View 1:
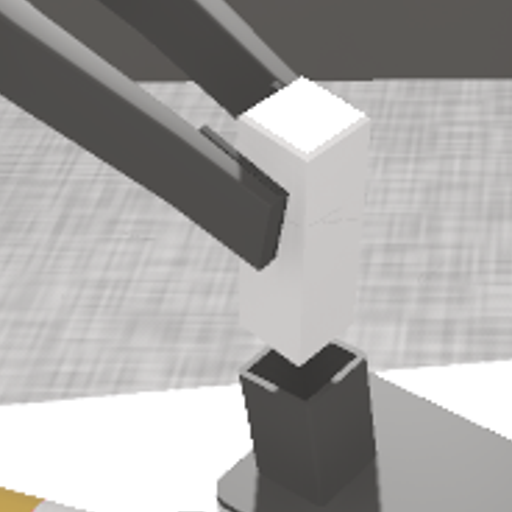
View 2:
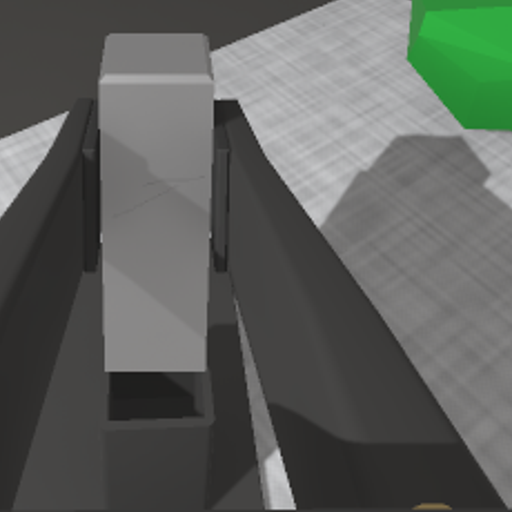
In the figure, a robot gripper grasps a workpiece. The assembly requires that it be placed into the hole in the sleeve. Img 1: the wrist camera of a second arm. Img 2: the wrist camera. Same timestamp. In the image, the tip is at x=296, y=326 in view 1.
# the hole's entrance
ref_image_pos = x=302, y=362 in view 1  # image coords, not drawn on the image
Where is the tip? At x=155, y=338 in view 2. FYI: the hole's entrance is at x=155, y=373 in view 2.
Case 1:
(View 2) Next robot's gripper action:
Tilt the workpiece's tail end 11° toward the viewer, pivoting on its tip. Twist it 2° anticlockwise, as seen from its tail end. Then slide it straight in.
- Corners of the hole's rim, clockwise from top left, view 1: x=246, y=370, x=298, y=326, x=358, y=355, x=306, y=401
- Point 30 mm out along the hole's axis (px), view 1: x=288, y=272
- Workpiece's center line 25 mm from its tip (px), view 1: x=299, y=256
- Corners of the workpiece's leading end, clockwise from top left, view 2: x=115, y=308, x=195, y=307, x=199, y=371, x=110, y=372
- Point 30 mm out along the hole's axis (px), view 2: x=155, y=285
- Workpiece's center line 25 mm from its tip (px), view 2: x=155, y=243
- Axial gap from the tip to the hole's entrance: 12.6 mm
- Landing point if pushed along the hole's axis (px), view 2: x=155, y=373
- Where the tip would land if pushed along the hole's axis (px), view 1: x=302, y=363
